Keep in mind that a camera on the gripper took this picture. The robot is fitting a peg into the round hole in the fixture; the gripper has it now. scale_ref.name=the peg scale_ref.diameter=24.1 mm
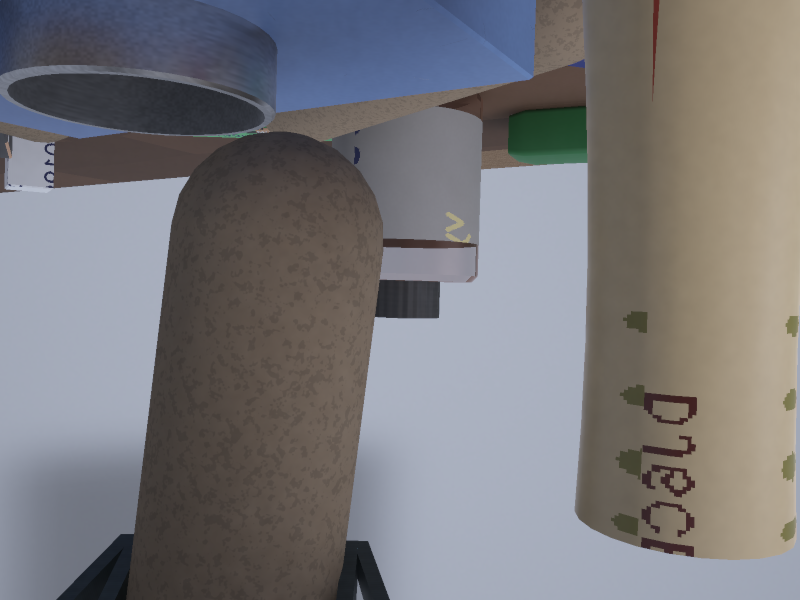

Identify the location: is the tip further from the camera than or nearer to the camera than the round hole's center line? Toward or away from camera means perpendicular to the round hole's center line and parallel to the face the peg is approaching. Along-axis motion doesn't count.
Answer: nearer
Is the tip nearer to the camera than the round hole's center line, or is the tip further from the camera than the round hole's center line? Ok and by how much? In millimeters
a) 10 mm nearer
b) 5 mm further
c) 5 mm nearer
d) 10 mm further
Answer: c
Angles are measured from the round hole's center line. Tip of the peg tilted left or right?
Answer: Right
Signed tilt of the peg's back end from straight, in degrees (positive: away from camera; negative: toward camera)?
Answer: +1.8°
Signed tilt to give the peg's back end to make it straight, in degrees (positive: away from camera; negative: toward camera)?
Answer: -1.8°
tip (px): (292, 136)
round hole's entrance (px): (143, 109)
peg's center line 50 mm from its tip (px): (239, 561)
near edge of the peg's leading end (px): (294, 132)
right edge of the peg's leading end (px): (313, 140)
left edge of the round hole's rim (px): (11, 97)
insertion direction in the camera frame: [0.03, -1.00, -0.02]
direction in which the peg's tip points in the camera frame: [0.13, -0.99, -0.03]
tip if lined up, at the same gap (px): (143, 132)
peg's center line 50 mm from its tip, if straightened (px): (281, 565)
